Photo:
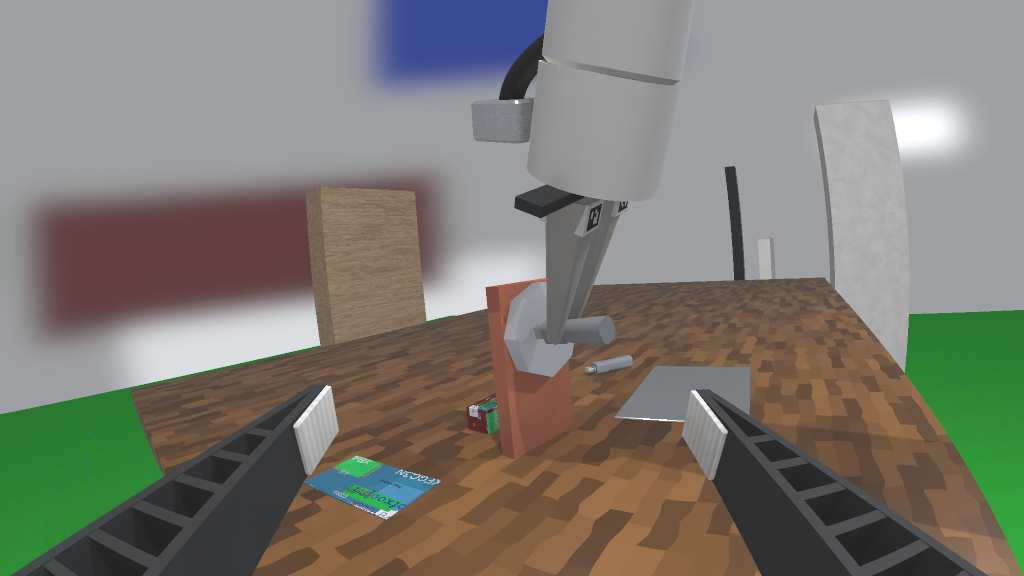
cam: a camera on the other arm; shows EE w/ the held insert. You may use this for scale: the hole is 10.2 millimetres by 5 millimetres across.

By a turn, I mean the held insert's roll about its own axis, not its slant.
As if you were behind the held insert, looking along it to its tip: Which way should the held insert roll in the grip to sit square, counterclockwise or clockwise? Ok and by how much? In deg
7° clockwise

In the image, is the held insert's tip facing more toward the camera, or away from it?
Away
